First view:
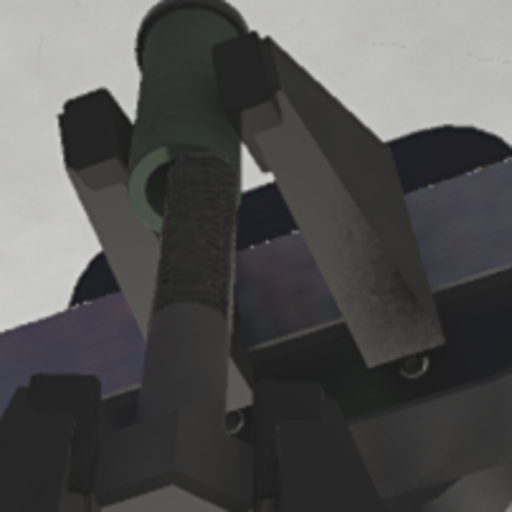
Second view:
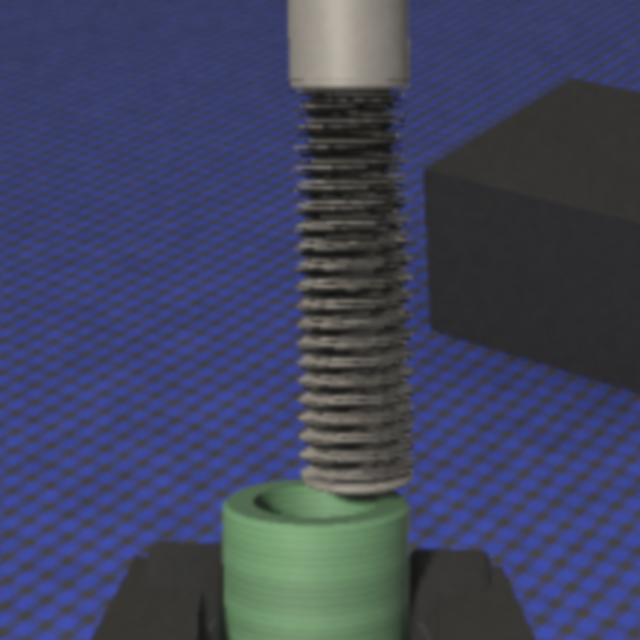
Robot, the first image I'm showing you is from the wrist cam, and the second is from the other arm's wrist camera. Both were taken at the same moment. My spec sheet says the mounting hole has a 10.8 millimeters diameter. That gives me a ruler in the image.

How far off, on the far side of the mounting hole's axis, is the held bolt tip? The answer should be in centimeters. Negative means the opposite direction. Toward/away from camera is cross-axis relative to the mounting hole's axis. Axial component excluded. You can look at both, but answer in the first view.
-0.29
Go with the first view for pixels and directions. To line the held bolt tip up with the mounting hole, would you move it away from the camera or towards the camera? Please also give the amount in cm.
0.29 cm away
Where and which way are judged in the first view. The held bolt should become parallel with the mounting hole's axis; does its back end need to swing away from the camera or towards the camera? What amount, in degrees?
0°
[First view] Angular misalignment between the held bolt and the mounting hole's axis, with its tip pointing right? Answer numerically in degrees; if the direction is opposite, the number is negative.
1
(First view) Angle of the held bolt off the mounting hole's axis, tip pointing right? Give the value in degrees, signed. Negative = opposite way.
1
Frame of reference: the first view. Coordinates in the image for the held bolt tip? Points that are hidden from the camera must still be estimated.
(203, 180)
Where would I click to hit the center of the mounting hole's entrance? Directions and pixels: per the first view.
(183, 191)
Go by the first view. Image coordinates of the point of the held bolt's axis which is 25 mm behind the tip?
(193, 292)
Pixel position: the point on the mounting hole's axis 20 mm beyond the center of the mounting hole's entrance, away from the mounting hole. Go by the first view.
(177, 278)
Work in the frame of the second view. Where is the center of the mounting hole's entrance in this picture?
(316, 500)
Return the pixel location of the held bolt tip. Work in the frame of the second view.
(358, 481)
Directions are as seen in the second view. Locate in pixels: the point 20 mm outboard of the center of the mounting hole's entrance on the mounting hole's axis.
(314, 265)
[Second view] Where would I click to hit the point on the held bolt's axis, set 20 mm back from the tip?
(353, 247)
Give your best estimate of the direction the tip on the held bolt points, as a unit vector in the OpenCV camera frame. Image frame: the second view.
[0.00, 0.97, 0.25]
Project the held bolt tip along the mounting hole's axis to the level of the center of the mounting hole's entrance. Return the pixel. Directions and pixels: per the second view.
(358, 496)
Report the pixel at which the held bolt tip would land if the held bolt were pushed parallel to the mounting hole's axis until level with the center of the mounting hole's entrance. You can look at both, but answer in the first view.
(203, 175)
